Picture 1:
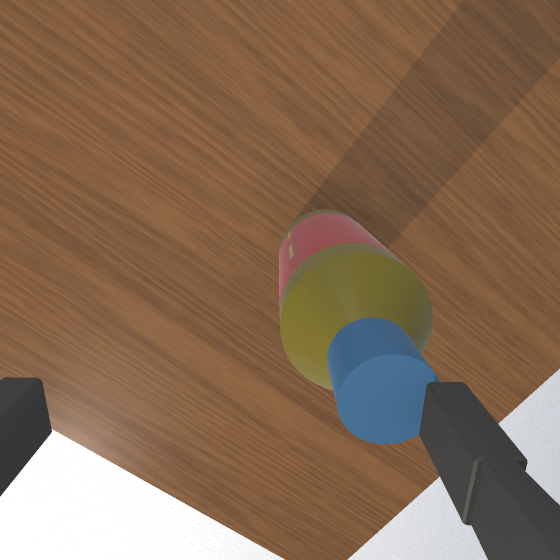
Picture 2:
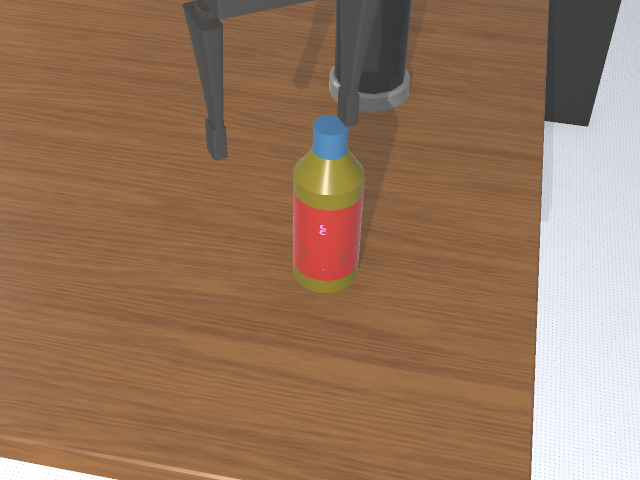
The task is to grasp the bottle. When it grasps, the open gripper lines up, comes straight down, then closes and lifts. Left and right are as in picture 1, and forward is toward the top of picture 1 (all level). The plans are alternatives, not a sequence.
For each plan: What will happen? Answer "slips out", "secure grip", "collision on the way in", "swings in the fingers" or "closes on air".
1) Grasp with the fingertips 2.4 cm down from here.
collision on the way in
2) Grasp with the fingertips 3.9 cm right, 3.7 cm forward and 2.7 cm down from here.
closes on air
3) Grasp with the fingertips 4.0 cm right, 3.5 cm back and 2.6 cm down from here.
closes on air
